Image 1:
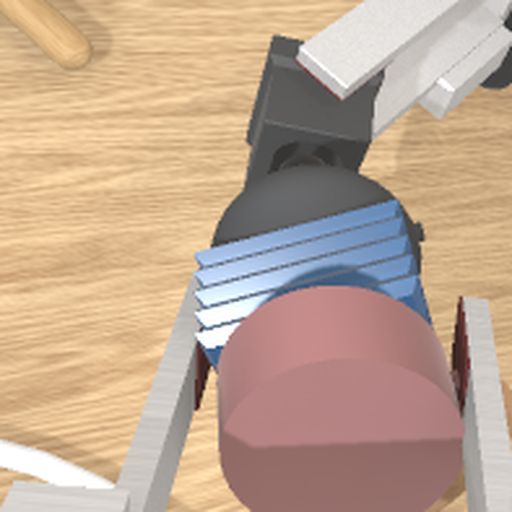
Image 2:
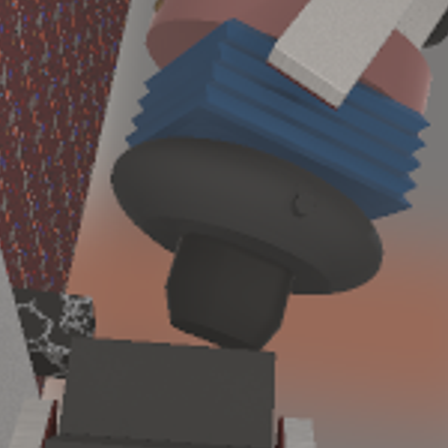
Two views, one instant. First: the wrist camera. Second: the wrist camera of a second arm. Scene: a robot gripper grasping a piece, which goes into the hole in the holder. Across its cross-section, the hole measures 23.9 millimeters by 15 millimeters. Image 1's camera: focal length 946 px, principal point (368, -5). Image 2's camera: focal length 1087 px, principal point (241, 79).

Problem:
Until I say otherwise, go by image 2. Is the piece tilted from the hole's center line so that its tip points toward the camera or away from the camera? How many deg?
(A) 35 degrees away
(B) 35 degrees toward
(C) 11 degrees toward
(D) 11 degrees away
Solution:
D

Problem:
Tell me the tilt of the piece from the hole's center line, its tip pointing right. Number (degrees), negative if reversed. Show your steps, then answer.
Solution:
Tip at (214, 337)
30 mm back along its center line: (260, 175)
If it were straight, that would be at (225, 183)
The difference has a component of 33.8 px right
At about 5.47 px/mm, that's 33.8 / 5.47 = 6.2 mm
Its rear end leans asin(6.2 / 30) = 12° that way, so its tip points left
So: -12

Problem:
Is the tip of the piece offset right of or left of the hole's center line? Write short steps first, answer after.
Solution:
Tip at (214, 337), hole at (172, 370)
Gap along the axis ≈ 6.3 mm
Pushed straight in, it lands at (212, 373)
Its miss has a component of 40.2 px right
Scale that way ≈ 6.06 px/mm
Offset = 40.2 / 6.06 = 6.6 mm
So: Right

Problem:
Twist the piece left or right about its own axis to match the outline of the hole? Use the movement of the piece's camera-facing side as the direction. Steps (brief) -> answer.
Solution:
Across its tip, its midline runs from (173, 320) to (255, 353)
Matched to the hole, that would run from (168, 324) to (261, 350)
So it's rolled about 25° right
So: Left

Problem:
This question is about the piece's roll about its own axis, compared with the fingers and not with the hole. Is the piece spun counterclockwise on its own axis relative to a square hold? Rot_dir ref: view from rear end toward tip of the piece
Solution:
Yes
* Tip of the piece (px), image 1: (306, 181)
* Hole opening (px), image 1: (303, 173)
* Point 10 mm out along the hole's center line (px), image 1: (298, 212)
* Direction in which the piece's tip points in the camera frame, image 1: [-0.16, -0.59, 0.79]
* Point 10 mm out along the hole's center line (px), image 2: (177, 313)
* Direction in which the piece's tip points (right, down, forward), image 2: [-0.26, 0.86, -0.43]
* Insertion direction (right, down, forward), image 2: [-0.05, 0.80, -0.59]
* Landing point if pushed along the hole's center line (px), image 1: (309, 156)
